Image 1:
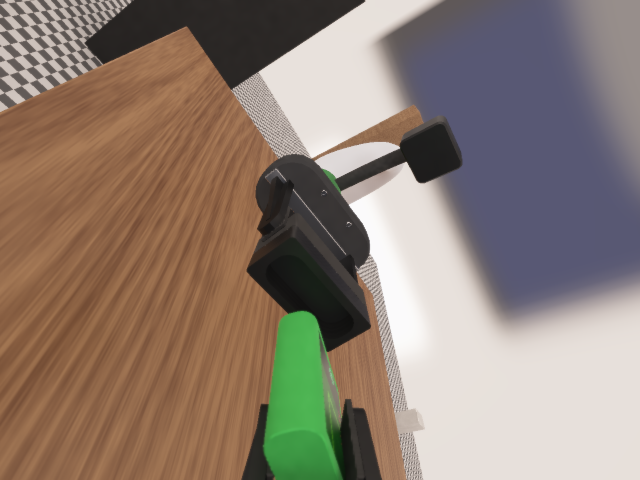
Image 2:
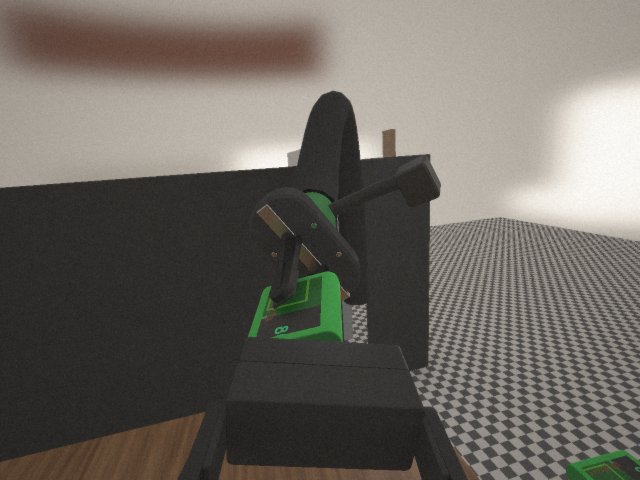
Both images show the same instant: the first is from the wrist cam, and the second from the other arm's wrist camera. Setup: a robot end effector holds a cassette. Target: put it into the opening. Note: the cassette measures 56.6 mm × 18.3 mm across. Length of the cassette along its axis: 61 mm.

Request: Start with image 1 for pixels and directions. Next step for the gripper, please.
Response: Tilt the cassette's back end 2.7° left and 5.7° away from the camera, pivoting on its leading end. Roll it 22.9° counterclockwise, as seen from its back end. Move the cassette 18 mm towards the camera. Then push it straight in.
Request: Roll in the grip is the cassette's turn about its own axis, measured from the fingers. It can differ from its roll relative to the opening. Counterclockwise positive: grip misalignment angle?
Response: +20.6°
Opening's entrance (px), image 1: (311, 299)
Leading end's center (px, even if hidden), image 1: (309, 360)
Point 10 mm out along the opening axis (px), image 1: (310, 311)
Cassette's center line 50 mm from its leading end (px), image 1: (312, 461)
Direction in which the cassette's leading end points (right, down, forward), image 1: [-0.05, -0.33, 0.94]
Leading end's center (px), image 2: (291, 352)
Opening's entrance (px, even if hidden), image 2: (321, 369)
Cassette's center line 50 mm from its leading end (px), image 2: (299, 298)
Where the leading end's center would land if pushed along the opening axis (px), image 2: (288, 387)
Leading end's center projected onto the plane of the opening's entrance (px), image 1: (311, 327)
